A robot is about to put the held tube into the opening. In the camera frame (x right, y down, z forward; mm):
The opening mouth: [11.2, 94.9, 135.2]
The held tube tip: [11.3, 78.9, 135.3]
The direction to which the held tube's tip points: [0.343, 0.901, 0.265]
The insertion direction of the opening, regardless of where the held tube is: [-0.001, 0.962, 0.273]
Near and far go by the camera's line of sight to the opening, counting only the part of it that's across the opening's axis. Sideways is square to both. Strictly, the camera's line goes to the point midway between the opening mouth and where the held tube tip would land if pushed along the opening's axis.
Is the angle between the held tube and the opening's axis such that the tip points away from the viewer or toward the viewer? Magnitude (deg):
away, 3°
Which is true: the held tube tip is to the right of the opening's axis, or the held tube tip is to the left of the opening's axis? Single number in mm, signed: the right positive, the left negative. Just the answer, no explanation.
0
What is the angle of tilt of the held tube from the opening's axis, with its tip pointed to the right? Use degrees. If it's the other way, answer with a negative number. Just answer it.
20
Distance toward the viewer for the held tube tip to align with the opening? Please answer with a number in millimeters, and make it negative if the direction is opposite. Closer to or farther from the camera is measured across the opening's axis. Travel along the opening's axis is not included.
4
